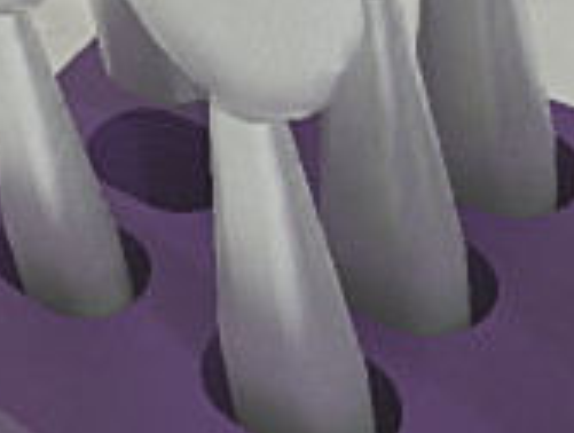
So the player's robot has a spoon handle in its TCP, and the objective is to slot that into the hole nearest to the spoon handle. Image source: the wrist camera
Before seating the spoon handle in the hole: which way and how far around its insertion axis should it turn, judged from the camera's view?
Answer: clockwise 7°

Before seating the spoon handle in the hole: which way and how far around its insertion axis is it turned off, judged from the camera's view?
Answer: counterclockwise 7°

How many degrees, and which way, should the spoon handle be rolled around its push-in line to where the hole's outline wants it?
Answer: 7° clockwise.

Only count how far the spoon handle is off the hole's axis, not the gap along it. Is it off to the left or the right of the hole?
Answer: right

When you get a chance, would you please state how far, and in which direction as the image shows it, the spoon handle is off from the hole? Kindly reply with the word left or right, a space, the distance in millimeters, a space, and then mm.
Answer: right 2.6 mm

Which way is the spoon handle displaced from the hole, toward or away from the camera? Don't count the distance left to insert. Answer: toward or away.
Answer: away

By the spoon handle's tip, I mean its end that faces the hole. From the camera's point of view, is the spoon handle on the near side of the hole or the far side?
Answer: The far side.

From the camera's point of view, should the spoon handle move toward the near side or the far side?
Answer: Toward the near side.
